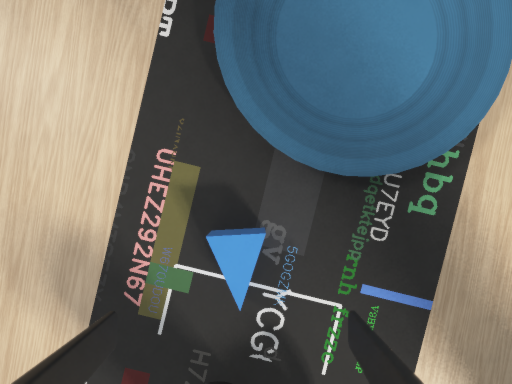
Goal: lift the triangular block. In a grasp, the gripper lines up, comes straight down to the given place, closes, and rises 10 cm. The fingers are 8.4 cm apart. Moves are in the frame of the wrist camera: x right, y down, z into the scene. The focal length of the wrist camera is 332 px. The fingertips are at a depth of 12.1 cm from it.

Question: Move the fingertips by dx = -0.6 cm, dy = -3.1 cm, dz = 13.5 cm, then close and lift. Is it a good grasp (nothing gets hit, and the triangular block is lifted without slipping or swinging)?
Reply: No

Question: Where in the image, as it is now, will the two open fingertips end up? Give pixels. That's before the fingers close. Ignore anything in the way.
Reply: (182, 216) and (291, 215)

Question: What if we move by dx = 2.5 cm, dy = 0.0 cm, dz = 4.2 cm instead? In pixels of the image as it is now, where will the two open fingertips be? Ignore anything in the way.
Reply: (203, 292) and (374, 292)
